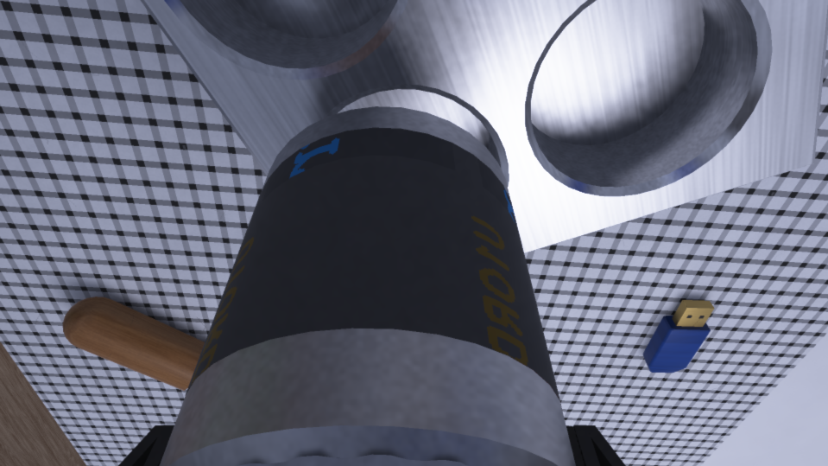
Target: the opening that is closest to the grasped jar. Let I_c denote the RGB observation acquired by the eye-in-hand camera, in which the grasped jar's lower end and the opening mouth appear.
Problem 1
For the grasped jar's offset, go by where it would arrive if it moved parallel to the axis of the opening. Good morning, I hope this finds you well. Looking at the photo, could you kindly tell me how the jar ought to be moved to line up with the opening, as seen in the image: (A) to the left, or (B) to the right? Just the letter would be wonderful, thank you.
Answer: B
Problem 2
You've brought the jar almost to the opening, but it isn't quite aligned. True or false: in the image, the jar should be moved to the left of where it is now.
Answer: False
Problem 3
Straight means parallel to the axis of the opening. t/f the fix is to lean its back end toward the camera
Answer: true
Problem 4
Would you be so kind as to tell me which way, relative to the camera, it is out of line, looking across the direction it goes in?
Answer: Toward the camera
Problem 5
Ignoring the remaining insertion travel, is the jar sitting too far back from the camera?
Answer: No.
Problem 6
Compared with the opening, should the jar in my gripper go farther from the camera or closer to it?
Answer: It should go farther from the camera.
